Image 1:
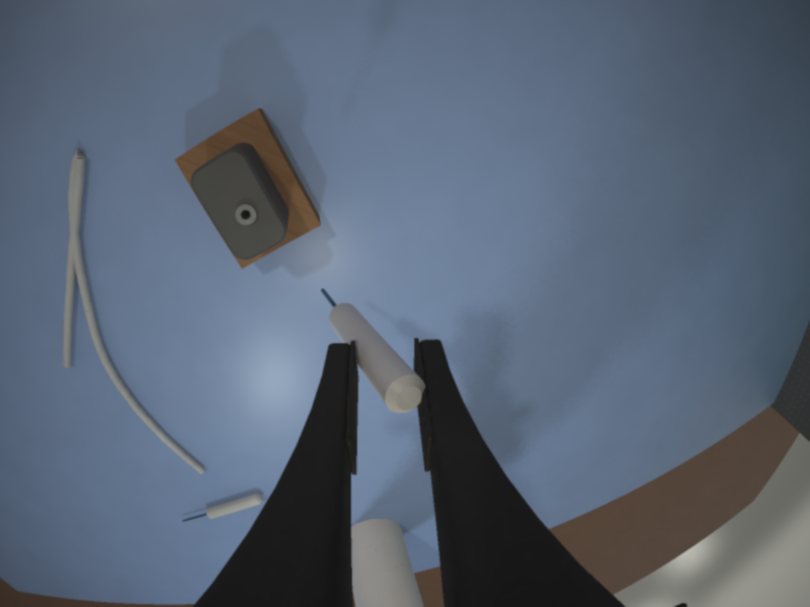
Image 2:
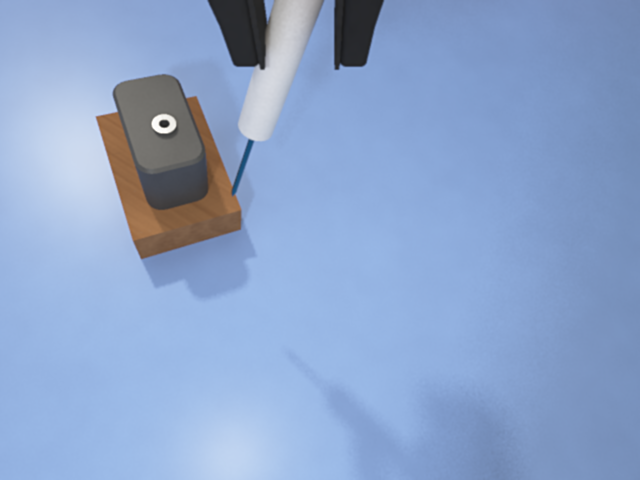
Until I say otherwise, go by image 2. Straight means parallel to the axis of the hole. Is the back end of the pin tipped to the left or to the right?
right
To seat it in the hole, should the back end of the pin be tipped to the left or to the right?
left
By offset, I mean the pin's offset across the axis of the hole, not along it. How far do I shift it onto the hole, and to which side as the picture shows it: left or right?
21.5 mm to the left
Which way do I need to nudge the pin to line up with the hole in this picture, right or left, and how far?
Left, 21.5 mm
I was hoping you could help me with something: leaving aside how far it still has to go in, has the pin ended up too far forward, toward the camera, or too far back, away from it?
forward
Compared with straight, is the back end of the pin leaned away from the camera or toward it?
Away from the camera
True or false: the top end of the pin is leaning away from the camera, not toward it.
True
